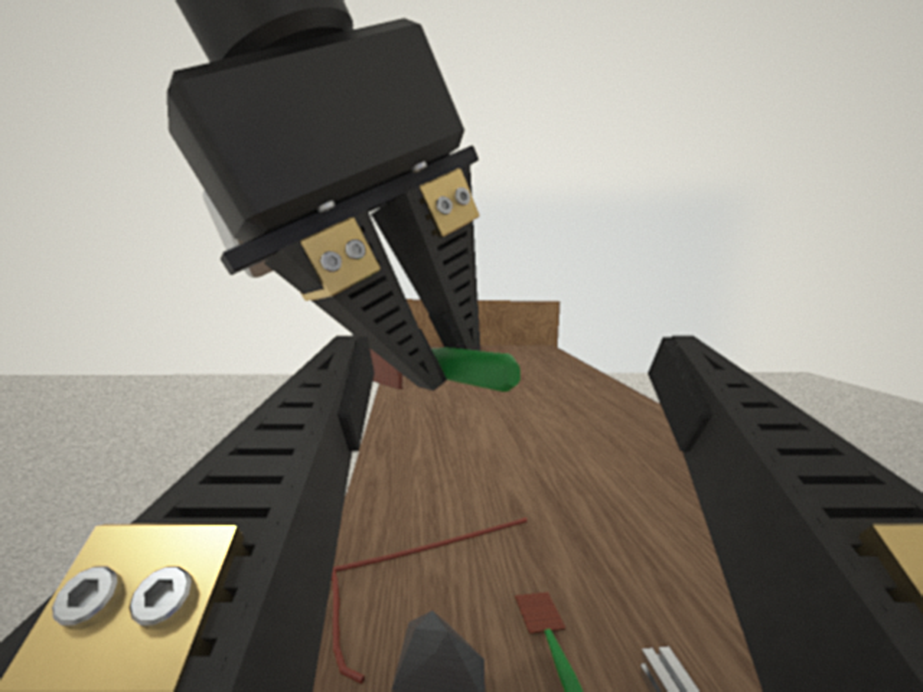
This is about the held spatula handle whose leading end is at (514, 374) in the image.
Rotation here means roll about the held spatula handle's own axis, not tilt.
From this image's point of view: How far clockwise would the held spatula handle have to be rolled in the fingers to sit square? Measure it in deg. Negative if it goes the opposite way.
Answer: -27
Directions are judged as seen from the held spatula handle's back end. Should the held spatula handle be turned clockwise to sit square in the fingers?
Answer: Yes
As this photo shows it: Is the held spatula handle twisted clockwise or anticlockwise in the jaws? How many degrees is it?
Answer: 27 deg clockwise
